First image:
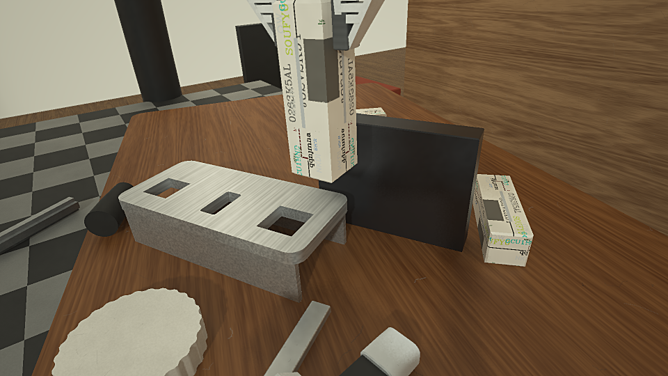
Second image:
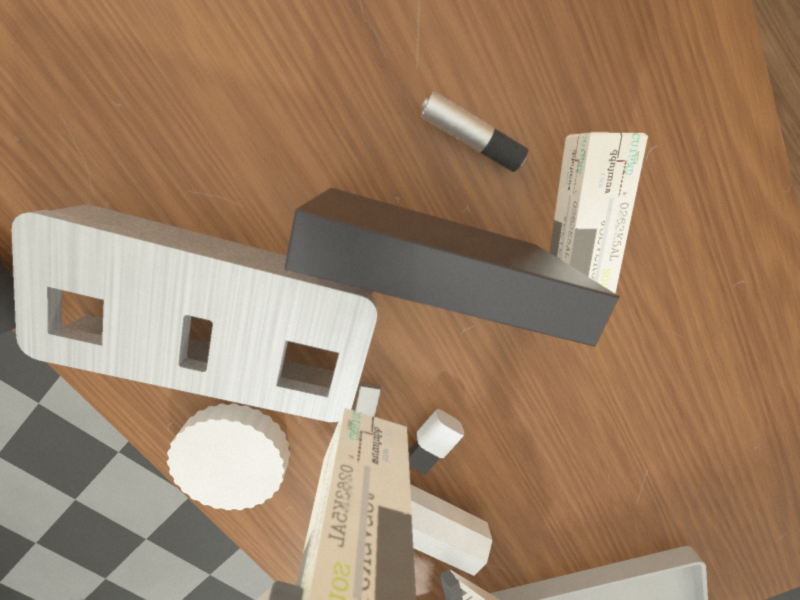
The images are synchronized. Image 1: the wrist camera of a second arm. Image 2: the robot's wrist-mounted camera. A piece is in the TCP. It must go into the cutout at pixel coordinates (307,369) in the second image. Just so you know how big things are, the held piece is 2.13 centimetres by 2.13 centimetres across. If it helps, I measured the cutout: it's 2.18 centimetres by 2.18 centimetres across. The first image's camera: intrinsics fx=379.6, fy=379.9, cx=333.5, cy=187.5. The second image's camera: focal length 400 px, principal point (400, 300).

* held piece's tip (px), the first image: (325, 169)
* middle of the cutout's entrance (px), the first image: (285, 220)
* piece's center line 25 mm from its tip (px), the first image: (321, 116)
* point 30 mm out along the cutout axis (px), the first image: (279, 169)
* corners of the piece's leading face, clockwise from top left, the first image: (295, 173), (319, 157), (354, 165), (331, 183)
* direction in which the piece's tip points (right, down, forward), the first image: [0.05, 0.87, 0.48]
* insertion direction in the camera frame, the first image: [0.04, 0.87, 0.49]
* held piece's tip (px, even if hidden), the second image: (365, 440)
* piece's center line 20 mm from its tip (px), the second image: (360, 487)
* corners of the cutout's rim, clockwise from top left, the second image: (285, 340), (339, 352), (327, 397), (275, 386)
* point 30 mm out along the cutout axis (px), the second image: (290, 415)
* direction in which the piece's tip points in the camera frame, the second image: [-0.02, -0.34, 0.94]
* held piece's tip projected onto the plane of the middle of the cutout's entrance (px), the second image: (369, 384)
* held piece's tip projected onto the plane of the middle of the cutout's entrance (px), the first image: (328, 232)
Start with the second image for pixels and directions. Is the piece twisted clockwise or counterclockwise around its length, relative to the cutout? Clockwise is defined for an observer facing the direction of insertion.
clockwise
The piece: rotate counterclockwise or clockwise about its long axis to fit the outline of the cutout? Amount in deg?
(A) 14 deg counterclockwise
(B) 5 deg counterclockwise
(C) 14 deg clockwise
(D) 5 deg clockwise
B
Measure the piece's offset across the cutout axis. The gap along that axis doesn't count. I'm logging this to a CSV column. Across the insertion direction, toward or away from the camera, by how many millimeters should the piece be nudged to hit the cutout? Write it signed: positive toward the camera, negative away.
1.1
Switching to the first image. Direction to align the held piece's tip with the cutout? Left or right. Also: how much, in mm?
21.5 mm left
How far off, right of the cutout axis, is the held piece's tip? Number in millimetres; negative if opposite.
21.5
